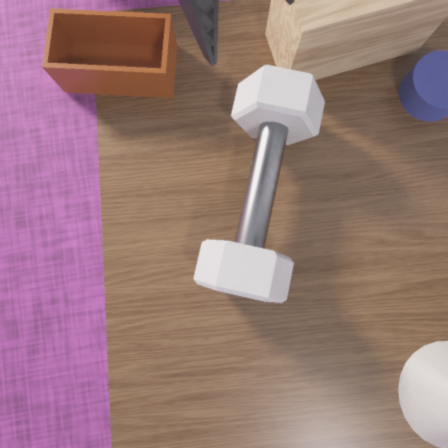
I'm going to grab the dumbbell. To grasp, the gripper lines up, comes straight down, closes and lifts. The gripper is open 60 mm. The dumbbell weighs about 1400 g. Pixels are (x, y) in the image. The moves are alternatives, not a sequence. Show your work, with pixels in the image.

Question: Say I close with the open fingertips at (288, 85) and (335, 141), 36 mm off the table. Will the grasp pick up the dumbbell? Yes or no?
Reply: Way in: a finger hits the dumbbell at (290, 70).
Answer: No

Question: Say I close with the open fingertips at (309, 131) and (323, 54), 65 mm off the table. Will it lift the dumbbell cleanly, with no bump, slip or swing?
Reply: Way in: clear.
Between the pads: nothing. They close 4 mm short of it.
Answer: No
